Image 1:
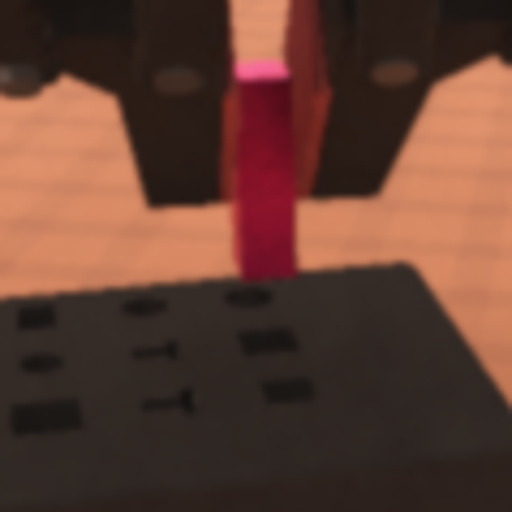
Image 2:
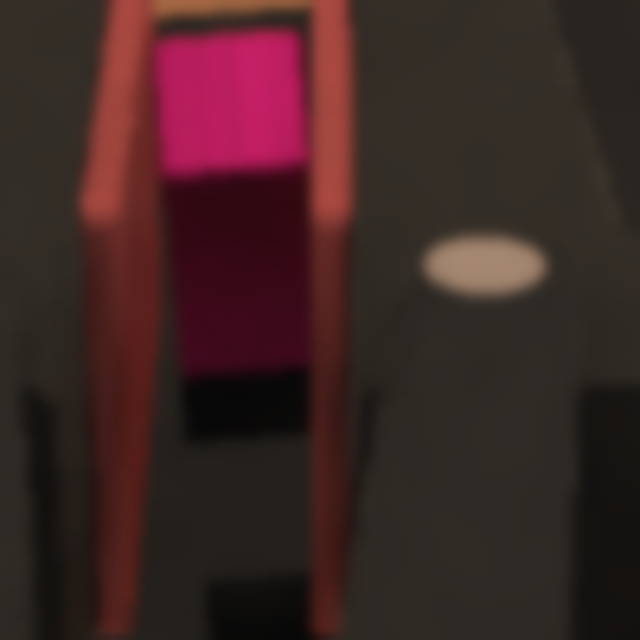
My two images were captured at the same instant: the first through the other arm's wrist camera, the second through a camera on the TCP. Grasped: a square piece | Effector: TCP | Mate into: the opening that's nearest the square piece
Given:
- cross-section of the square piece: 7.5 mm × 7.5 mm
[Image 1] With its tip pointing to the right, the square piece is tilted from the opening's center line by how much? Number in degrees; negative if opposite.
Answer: 0

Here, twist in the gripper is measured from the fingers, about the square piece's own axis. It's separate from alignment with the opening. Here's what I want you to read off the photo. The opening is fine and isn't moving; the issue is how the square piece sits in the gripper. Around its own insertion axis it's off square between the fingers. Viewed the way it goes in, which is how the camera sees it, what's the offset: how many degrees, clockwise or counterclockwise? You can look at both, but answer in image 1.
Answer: 5 degrees counterclockwise

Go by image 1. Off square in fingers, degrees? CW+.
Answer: -5°
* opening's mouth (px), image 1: (268, 340)
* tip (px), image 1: (265, 270)
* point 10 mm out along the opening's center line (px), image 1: (265, 271)
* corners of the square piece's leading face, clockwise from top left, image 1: (233, 262), (288, 257), (298, 278), (242, 283)
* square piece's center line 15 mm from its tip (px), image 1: (260, 158)
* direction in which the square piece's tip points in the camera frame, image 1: [0.00, 0.84, 0.55]
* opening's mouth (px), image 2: (246, 377)
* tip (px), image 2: (243, 308)
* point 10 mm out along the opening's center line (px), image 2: (242, 311)
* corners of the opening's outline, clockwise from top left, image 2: (174, 320), (307, 310), (318, 435), (183, 445)
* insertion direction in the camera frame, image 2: [0.00, 0.44, 0.90]
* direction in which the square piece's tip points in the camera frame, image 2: [0.00, 0.43, 0.90]
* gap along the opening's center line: 10.2 mm
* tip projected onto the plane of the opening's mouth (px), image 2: (246, 376)
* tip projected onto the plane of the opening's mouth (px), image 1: (268, 340)
